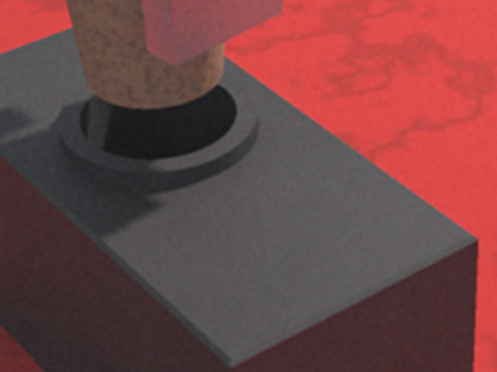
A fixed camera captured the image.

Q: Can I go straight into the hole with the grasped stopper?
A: Yes. It's lined up and straight, so push it straight in.
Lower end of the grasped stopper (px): (154, 70)
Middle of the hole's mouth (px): (158, 114)
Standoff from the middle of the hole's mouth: 7.5 mm
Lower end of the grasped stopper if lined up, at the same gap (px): (154, 70)
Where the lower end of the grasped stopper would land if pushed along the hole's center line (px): (159, 114)
